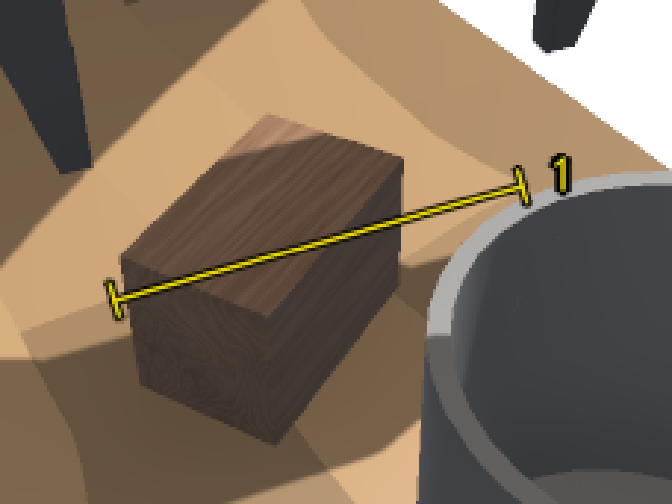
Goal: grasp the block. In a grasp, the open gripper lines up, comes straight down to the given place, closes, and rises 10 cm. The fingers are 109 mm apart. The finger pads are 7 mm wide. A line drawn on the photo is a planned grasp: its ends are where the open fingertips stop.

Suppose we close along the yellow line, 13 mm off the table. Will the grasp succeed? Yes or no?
No
